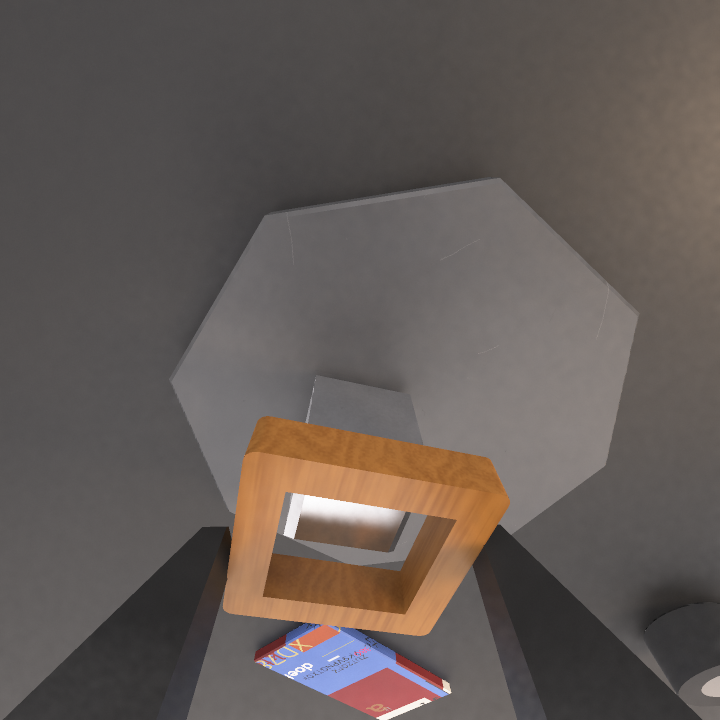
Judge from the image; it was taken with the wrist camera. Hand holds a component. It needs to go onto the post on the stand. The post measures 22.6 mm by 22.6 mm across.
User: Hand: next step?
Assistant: It's lined up and straight, so slide it straight on.
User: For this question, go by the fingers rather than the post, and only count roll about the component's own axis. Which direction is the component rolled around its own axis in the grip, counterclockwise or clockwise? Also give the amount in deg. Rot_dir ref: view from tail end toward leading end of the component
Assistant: 14° clockwise
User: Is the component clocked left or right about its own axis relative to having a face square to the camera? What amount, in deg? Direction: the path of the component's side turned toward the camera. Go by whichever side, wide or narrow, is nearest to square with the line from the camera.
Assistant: 14° right
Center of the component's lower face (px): (352, 518)
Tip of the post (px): (353, 513)
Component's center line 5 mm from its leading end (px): (352, 543)
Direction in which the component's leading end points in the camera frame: [-0.02, -0.47, 0.88]
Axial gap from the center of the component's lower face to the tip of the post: 0.0018 m
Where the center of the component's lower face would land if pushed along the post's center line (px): (352, 510)
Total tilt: 0°
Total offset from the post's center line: 0.0008 m
